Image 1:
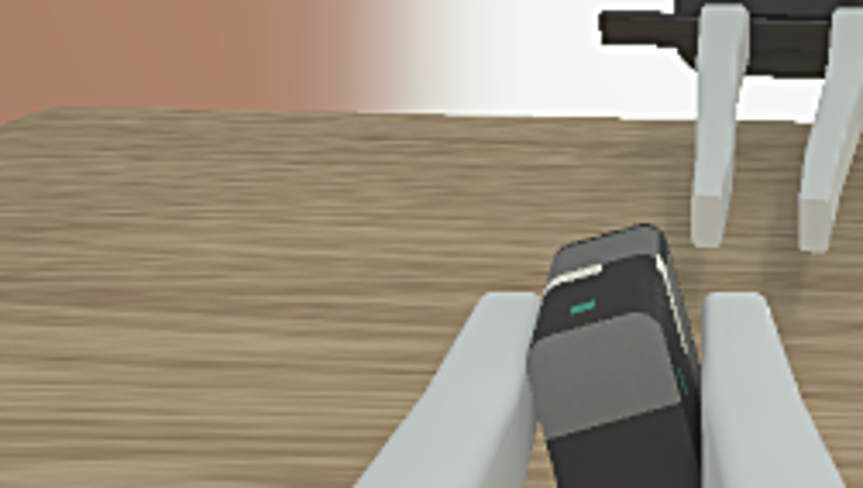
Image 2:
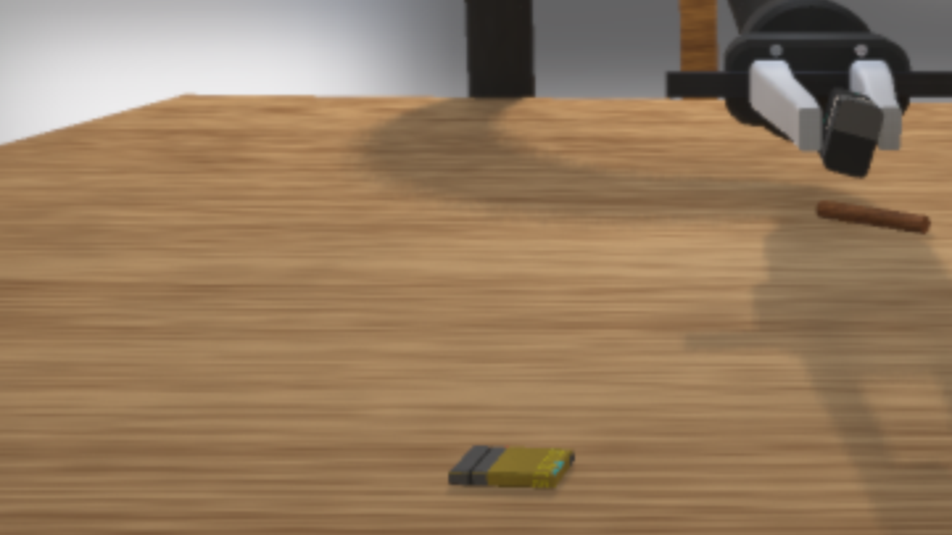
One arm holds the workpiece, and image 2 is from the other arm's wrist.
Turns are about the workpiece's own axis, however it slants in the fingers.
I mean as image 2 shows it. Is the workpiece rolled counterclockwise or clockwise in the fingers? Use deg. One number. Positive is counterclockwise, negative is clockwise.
-16
